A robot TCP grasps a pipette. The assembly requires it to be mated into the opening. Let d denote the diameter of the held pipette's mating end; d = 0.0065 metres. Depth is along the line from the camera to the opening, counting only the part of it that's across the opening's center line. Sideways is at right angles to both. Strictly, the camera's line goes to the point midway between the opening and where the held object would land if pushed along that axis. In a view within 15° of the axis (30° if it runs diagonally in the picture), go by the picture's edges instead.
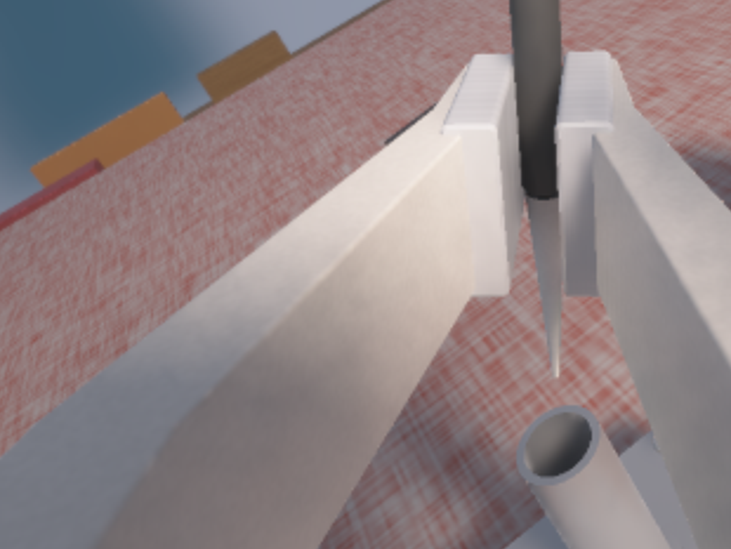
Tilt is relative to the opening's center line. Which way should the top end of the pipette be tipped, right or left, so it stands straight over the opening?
It should be tipped left.
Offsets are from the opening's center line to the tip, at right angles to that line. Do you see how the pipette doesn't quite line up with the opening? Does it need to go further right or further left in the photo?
It needs to go further left.
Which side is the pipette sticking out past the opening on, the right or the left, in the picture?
right
